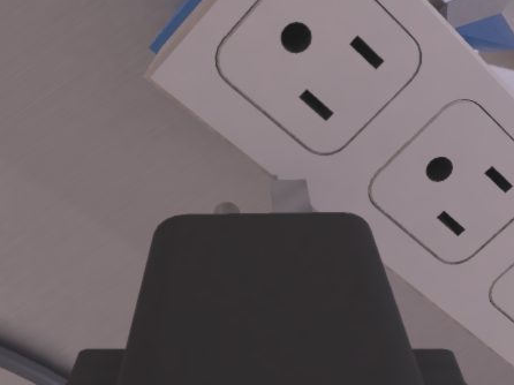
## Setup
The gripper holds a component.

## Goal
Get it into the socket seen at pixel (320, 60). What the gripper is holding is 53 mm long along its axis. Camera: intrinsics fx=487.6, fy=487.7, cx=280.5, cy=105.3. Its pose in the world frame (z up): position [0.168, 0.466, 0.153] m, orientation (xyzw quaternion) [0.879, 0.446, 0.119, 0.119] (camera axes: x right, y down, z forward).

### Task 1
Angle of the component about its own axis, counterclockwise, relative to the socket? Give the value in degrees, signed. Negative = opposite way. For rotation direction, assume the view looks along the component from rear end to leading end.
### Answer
41

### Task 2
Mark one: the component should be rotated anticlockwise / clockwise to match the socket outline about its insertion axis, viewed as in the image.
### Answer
clockwise

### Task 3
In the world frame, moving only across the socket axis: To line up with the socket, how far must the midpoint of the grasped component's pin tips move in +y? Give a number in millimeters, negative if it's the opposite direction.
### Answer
25.0

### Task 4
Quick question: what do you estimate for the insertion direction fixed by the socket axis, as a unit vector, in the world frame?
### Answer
[0.00, 0.00, -1.00]

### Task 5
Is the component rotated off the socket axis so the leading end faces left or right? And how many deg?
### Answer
right, 4 degrees

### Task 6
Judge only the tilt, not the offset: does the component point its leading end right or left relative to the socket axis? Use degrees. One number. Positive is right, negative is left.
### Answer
4

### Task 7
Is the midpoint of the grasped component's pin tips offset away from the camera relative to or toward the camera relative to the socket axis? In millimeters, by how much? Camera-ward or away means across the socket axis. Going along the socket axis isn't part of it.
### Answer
away, 23.2 mm

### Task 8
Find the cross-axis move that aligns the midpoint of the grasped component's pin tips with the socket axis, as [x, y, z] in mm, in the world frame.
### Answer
[-16.0, 25.0, 0.0]

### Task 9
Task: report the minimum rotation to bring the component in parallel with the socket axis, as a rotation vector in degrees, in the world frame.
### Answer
[-6, -5, 0]

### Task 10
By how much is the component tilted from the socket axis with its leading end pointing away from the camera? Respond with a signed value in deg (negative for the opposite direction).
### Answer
-7

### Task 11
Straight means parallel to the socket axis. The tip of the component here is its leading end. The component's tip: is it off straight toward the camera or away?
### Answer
Toward, by 7°.

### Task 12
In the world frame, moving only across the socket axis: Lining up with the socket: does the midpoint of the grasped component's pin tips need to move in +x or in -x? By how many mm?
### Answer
-x, 16.0 mm

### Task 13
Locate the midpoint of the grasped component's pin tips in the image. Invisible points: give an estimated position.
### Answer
(258, 210)

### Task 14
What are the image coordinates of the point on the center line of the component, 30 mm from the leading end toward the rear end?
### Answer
(264, 359)

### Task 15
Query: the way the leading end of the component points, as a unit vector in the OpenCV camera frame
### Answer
[-0.07, -0.45, 0.89]

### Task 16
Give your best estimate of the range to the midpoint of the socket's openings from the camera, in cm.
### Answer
8.5 cm

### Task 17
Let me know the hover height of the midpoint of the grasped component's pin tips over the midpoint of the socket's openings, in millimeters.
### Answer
2.1 mm

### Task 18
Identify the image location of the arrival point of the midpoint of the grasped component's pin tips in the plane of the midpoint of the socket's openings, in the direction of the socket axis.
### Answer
(258, 204)

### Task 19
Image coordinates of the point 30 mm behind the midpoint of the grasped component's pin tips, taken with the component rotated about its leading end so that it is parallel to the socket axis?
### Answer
(273, 334)
